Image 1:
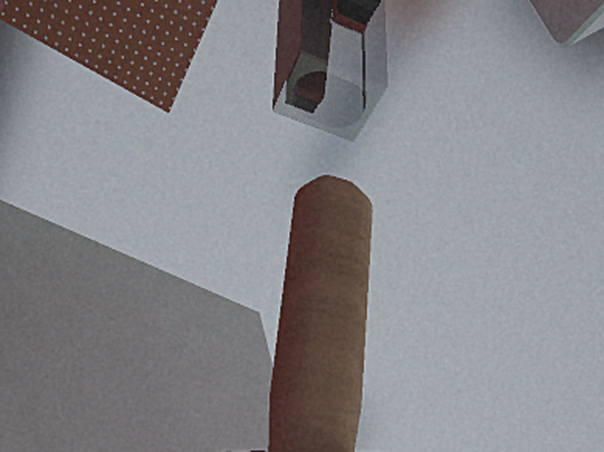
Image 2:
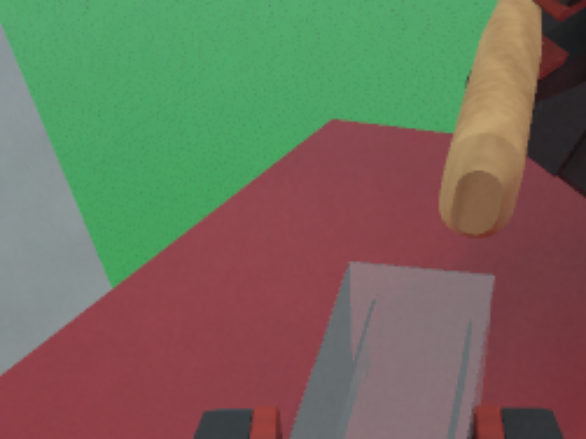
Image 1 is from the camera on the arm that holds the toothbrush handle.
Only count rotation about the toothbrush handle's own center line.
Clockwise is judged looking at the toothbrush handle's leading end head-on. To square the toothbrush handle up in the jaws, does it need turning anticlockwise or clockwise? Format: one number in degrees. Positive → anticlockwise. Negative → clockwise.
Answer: -17
